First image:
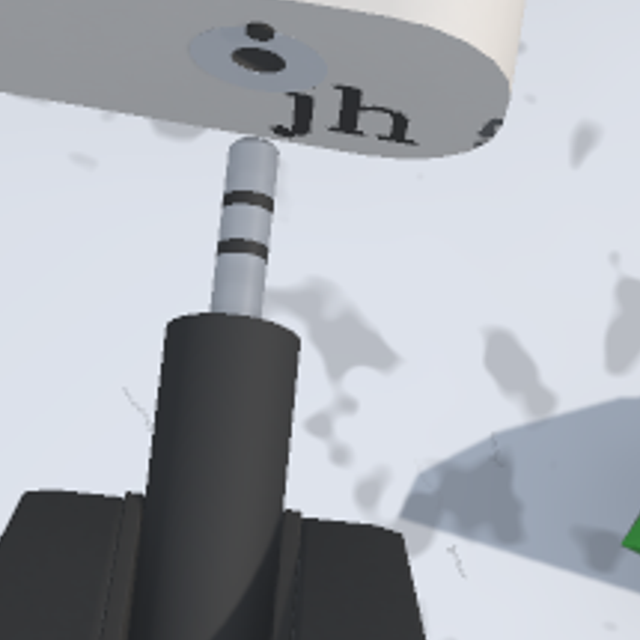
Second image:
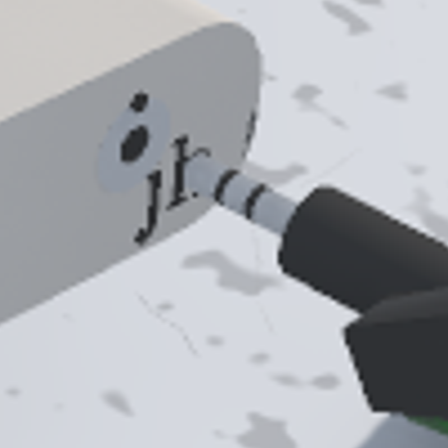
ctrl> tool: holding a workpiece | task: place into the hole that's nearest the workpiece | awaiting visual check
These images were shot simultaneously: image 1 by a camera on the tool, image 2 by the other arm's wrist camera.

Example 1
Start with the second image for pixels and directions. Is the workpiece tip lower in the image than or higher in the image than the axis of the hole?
Higher

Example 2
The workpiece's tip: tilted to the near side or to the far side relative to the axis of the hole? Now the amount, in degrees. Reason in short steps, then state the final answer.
Tip at [190, 168]
20 mm back along its center line: [362, 258]
If it were straight, that would be at [351, 261]
The difference has a component of 7.6 px to the far side
At about 5.59 px/mm, that's 7.6 / 5.59 = 1.4 mm
Its tail end leans asin(1.4 / 20) = 4° that way, so its tip points to the near side
=> 4° to the near side

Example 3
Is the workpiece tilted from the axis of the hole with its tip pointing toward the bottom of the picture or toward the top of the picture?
Down

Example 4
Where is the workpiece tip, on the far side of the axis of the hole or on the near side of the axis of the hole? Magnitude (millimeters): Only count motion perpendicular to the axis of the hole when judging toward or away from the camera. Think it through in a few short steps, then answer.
The second image: tip at [190, 168], hole at [134, 144]
The first image: tip at [254, 143], hole at [258, 59]
Let g be the gap along the axis, d the offset away from the second image's camera, and s the offset downward in the second image
s ≈ -0.8 mm
In the second image it looks 5.6 mm out along the axis: 0.83 g + 0.56 d = 5.6
In the first image it looks 0.9 mm across the axis (right is positive): 0.8 d - 0.6 s = 0.9
Solving: g = 6.4 mm, d = 0.5 mm
=> 0.5 mm to the far side
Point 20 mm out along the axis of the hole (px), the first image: [205, 324]
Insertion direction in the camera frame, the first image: [0.19, -0.93, 0.32]
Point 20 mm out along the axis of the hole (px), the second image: [291, 236]
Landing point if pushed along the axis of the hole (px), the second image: [141, 139]
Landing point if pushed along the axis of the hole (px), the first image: [271, 60]

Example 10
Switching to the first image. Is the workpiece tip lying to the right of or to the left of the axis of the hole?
Right

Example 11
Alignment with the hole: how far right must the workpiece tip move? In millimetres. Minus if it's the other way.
-0.9

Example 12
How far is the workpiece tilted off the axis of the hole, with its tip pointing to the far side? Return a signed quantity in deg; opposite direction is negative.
-1
